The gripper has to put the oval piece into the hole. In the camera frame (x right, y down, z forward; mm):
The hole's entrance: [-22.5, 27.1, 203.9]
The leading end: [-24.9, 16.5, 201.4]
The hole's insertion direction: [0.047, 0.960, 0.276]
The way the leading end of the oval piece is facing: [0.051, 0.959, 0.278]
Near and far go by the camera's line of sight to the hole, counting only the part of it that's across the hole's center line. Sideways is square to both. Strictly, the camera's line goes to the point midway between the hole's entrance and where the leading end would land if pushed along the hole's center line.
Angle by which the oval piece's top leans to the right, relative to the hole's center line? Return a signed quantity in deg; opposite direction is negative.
0

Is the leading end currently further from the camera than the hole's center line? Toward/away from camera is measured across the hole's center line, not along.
Yes

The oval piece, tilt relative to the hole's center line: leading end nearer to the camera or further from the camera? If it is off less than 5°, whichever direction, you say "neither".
neither

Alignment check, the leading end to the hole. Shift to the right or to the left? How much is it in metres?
Right, 0.002 m
